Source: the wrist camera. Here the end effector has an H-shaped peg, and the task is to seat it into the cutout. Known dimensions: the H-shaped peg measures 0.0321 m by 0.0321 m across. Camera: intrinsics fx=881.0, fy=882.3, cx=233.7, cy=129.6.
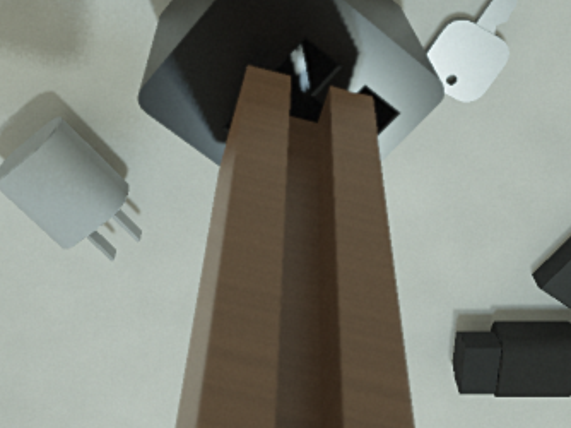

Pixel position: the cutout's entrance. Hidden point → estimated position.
(310,120)
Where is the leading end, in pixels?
(293,132)
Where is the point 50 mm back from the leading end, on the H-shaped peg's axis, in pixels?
(288,252)
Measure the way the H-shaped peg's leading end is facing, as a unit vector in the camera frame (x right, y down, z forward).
[0.08, -0.50, 0.86]
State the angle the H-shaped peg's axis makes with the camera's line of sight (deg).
30°
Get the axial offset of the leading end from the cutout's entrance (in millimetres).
10.3 mm
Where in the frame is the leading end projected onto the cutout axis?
(313,137)
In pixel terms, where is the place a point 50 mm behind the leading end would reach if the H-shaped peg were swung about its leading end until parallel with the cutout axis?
(306,236)
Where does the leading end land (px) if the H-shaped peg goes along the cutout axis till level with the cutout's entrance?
(291,116)
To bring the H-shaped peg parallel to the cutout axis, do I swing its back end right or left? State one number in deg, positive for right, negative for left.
5
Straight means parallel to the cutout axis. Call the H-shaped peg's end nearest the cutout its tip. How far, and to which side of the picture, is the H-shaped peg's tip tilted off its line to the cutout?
5° to the right
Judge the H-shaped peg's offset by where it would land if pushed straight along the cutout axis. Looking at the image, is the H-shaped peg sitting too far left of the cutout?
Yes
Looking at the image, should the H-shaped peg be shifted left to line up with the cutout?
No
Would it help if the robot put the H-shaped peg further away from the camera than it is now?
Yes
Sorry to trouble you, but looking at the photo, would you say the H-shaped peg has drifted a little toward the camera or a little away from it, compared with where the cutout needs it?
toward
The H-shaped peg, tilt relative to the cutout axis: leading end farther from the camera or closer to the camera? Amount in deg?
closer, 4°
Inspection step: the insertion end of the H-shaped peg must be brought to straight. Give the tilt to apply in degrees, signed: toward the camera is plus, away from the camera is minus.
-4°
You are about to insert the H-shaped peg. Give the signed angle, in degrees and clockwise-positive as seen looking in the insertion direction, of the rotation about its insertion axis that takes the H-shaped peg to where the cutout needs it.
+25°
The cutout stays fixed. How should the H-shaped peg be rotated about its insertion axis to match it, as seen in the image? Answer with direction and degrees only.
clockwise 25 degrees
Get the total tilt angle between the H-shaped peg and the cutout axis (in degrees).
6°
